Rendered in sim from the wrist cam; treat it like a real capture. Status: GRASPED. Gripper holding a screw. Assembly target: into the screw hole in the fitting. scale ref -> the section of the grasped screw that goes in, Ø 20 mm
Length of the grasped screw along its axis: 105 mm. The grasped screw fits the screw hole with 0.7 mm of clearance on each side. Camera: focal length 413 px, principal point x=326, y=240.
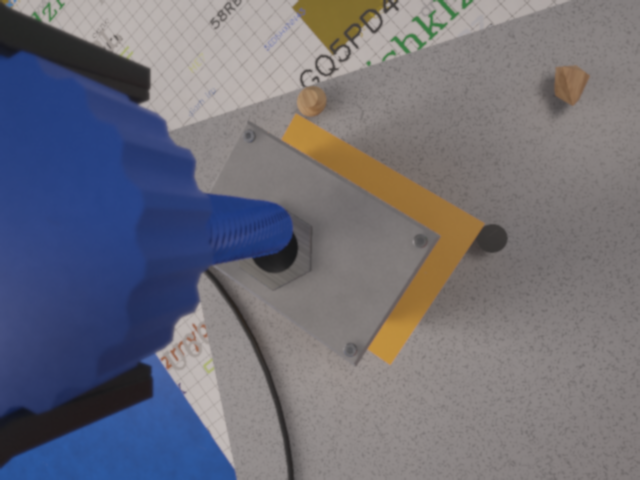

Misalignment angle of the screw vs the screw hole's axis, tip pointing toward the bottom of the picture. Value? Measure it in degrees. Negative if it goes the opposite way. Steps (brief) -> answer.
Tip at x=269, y=227
50 mm back along its center line: x=201, y=229
If it were straight, that would be at x=195, y=227
The difference has a component of 2.9 px toward the bottom of the picture
At about 3.83 px/mm, that's 2.9 / 3.83 = 0.8 mm
Its rear end leans asin(0.8 / 50) = 1° that way, so its tip points toward the top of the picture
Answer: -1

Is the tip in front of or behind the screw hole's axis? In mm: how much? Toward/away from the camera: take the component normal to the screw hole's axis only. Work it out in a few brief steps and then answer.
Tip at x=269, y=227, screw hole at x=273, y=247
Gap along the axis ≈ 11.8 mm
Pushed straight in, it lands at x=280, y=227
Its miss has a component of 7.8 px toward the viewer
Scale that way ≈ 2.3 px/mm
Offset = 7.8 / 2.3 = 3.4 mm
Answer: In front, 3.4 mm

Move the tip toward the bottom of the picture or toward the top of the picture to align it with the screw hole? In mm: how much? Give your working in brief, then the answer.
Tip at x=269, y=227, screw hole at x=273, y=247
Gap along the axis ≈ 11.8 mm
Pushed straight in, it lands at x=280, y=227
Its miss has a component of 19.2 px toward the top of the picture
Scale that way ≈ 2.45 px/mm
Offset = 19.2 / 2.45 = 7.8 mm
Answer: Down, 7.8 mm

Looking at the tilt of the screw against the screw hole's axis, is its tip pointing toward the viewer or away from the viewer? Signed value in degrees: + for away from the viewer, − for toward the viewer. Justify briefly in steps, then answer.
If it were straight, the screw would be seen about 22° from end-on
It's seen about 20° from end-on
Its rear end leans 22 - 20 = 2° toward the viewer, so its tip points away from the viewer
Answer: 2
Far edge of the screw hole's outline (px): x=249, y=248
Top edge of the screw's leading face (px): x=267, y=203
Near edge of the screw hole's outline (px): x=298, y=246
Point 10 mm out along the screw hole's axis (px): x=263, y=248
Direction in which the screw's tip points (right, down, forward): [0.22, -0.04, 0.98]
